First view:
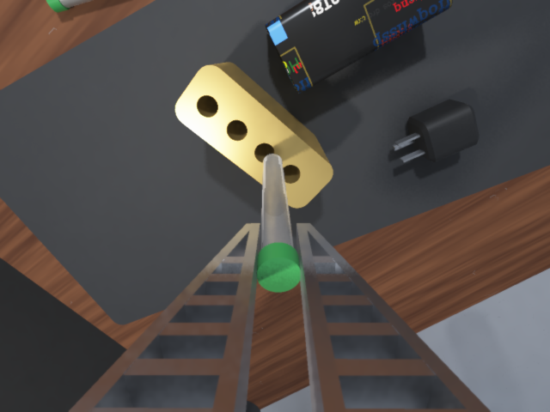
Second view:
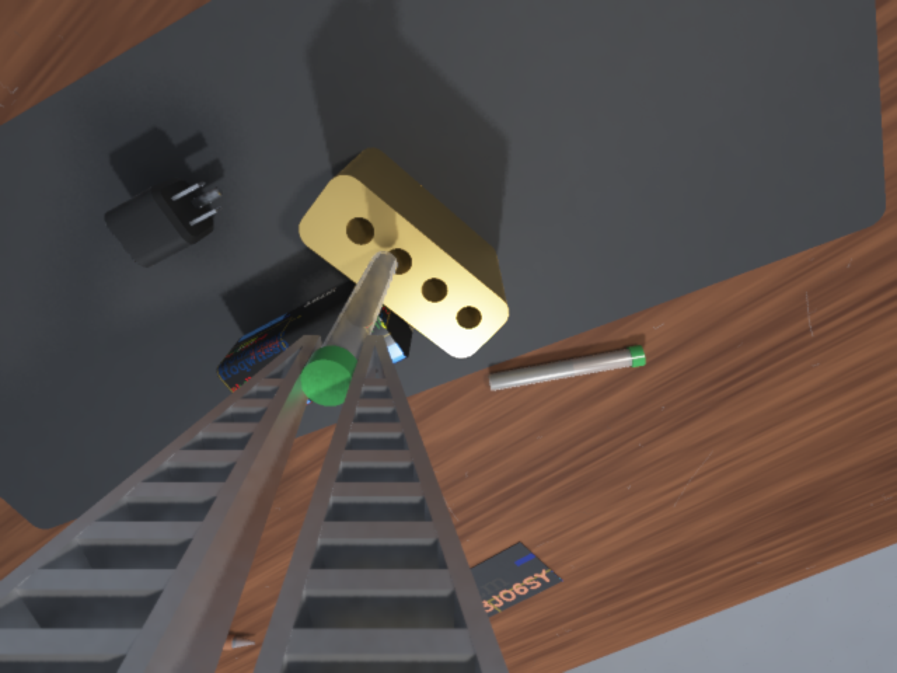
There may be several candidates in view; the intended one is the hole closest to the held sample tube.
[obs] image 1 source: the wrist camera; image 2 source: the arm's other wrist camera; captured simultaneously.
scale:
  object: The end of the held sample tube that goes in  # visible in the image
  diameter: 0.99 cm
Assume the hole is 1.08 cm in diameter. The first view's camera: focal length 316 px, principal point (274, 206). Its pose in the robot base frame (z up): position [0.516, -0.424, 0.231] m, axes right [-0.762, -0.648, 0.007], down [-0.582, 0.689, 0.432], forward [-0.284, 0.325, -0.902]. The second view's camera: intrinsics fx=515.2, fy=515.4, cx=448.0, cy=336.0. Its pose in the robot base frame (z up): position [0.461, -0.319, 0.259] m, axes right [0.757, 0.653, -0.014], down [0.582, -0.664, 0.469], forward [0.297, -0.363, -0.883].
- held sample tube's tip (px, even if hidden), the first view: (272, 162)
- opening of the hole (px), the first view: (264, 153)
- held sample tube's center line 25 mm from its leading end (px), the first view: (273, 182)
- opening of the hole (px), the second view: (398, 261)
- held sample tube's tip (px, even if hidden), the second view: (384, 263)
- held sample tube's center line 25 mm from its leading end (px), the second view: (373, 286)
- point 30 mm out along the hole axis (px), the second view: (389, 291)
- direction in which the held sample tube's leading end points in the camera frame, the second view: [0.03, -0.43, 0.90]
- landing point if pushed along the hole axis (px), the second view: (387, 255)
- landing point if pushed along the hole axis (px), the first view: (272, 157)
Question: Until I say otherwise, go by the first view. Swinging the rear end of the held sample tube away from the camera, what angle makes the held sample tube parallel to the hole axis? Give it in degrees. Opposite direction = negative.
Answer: -2
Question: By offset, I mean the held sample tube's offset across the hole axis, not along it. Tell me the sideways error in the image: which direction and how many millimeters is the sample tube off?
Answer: Right, 4 mm
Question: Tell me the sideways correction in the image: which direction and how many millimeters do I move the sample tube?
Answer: Left, 4 mm
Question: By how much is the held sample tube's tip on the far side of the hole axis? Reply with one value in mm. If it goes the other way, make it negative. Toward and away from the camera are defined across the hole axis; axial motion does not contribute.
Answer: 2
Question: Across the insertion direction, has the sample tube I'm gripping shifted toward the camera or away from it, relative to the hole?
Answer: It has shifted away from the camera.
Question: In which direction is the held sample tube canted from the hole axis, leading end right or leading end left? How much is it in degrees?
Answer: 1° left
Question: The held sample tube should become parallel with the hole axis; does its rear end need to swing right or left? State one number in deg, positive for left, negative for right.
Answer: 1
